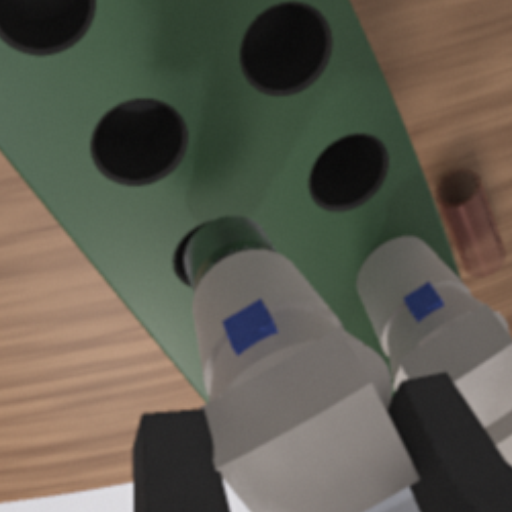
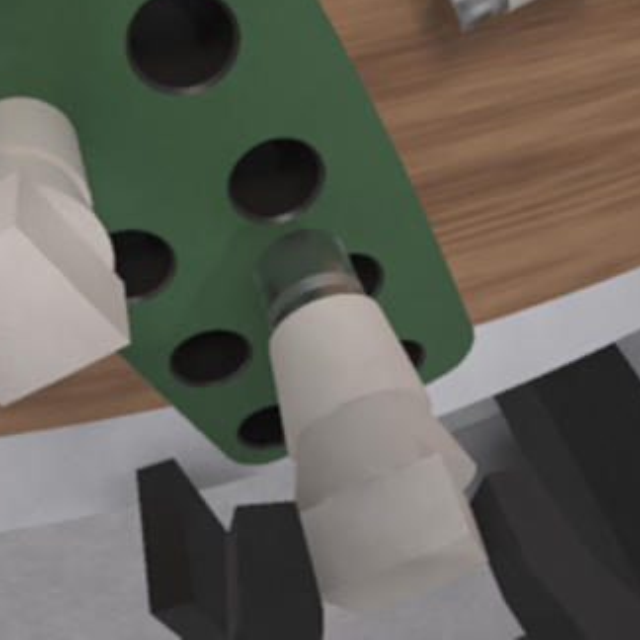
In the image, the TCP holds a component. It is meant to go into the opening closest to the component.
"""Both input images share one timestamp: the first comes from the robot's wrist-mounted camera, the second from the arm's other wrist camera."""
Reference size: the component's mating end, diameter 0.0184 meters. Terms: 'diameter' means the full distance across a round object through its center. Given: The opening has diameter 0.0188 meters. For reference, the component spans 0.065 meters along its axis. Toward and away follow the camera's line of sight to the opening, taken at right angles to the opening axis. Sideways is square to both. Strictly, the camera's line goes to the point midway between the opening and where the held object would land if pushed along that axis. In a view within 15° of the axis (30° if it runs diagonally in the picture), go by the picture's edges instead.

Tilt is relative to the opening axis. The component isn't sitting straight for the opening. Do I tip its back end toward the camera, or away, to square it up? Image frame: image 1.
Away
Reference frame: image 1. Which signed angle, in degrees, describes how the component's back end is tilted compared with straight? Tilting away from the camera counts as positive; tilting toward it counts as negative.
-8°
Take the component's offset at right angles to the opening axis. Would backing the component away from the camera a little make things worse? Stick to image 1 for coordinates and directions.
No
